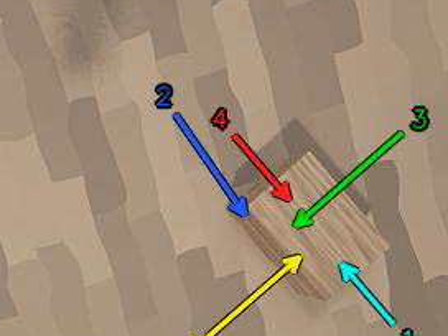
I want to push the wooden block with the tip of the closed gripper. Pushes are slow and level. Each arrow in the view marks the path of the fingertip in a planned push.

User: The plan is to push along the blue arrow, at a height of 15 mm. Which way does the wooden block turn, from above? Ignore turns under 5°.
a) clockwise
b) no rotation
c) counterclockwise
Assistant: c

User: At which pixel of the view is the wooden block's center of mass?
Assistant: (303, 227)

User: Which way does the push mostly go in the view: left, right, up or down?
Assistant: down

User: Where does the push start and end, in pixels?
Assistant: From (176, 115) to (244, 214)
